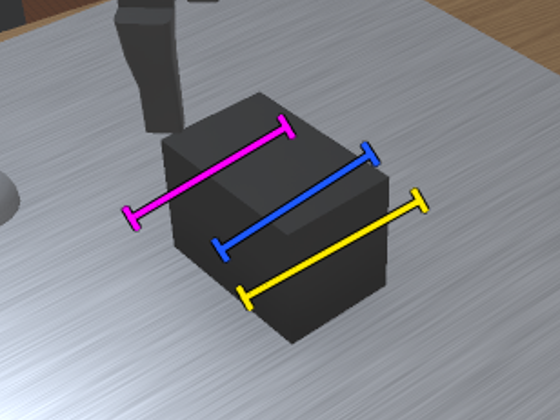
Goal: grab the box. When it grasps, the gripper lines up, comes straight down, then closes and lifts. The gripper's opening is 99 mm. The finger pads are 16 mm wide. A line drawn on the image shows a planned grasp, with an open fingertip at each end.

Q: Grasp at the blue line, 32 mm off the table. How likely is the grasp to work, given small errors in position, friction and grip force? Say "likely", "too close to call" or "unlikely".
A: likely
